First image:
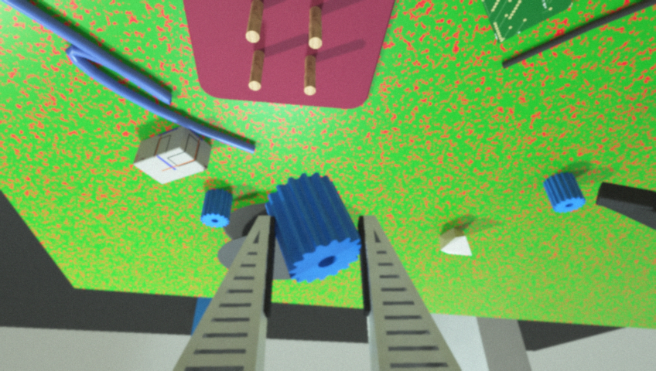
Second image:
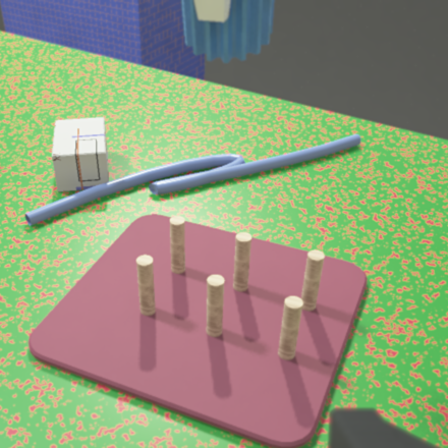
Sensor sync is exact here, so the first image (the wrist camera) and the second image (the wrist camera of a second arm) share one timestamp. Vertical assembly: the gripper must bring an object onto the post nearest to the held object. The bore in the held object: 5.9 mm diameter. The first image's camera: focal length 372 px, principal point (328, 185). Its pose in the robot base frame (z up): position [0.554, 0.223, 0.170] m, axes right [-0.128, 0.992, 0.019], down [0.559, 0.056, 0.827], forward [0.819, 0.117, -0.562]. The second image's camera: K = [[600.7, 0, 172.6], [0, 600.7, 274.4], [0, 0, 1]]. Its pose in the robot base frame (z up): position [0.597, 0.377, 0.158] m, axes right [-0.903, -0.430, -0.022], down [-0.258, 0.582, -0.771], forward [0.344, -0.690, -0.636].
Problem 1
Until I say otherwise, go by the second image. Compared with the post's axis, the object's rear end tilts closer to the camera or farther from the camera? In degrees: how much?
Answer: 21° closer
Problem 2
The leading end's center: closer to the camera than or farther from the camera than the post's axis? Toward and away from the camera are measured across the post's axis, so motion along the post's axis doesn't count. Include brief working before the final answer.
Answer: The second image: leading end at (227, 32), post at (215, 280)
The first image: leading end at (300, 196), post at (315, 43)
Let g be the gap along the axis, d the offset away from the second image's camera, and s the offset to the right in the second image
s ≈ 1.2 mm
In the second image it looks 63.8 mm out along the axis: 0.77 g + 0.64 d = 63.8
In the first image it looks -4.8 mm across the axis (right is positive): -0.96 d - 0.26 s = -4.8
Solving: g = 79.0 mm, d = 4.7 mm
So: Farther
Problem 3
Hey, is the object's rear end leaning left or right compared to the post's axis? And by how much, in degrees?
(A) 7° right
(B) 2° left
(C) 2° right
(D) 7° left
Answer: B
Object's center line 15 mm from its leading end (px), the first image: (316, 235)
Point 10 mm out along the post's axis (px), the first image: (315, 57)
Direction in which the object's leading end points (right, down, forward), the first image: [-0.37, -0.74, 0.56]
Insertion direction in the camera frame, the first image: [-0.02, -0.83, 0.56]
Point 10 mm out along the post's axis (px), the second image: (216, 256)
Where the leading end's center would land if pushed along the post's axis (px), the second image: (219, 271)
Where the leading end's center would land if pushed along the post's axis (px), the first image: (304, 43)
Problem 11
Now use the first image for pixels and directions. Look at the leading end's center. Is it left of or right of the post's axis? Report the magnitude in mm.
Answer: 4.8 mm left
